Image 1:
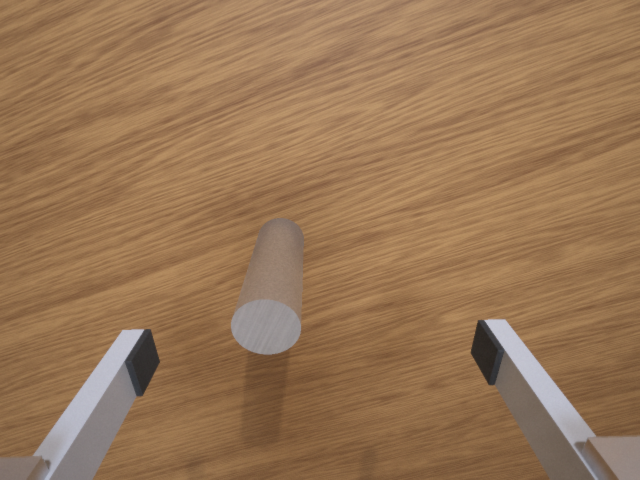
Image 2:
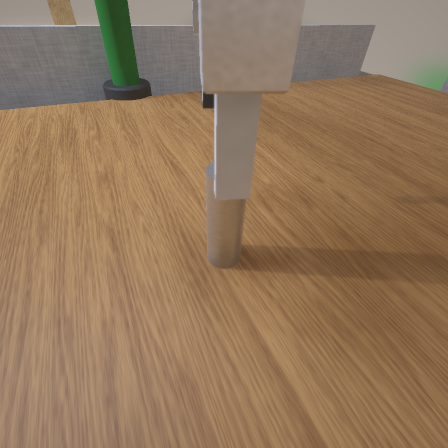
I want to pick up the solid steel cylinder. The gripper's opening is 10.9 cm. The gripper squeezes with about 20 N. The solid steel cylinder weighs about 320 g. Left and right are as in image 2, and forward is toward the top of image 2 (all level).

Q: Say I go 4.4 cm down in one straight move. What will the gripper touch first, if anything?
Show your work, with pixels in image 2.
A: Path of the gripper's tip: [218, 138] to [217, 195]
Height above the table: 8.9 cm to 4.5 cm
Nothing is in the way.
Answer: Nothing
